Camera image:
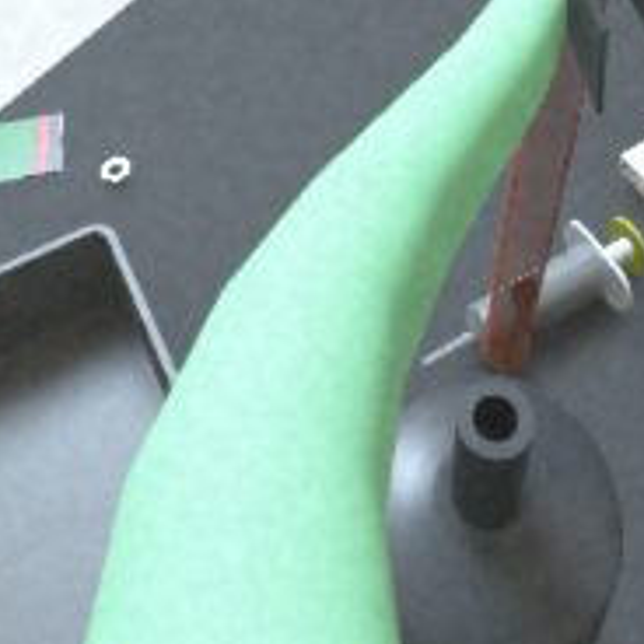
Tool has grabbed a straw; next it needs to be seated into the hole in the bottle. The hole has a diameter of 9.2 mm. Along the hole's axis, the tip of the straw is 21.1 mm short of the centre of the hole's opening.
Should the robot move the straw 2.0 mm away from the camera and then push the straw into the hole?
No. That move goes the wrong way. Swing the straw's top 2.0 deg left, pivoting on its lower end. Shift the straw 2.0 mm toward the camera. Then push it straight in.
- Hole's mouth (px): (495, 418)
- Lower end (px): (504, 350)
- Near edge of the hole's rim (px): (492, 442)
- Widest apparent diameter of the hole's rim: 49 px
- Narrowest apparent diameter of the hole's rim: 45 px
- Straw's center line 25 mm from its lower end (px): (520, 272)
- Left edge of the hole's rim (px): (472, 413)
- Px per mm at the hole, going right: 5.2
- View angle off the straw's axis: 30.1 deg
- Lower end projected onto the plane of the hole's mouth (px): (496, 408)
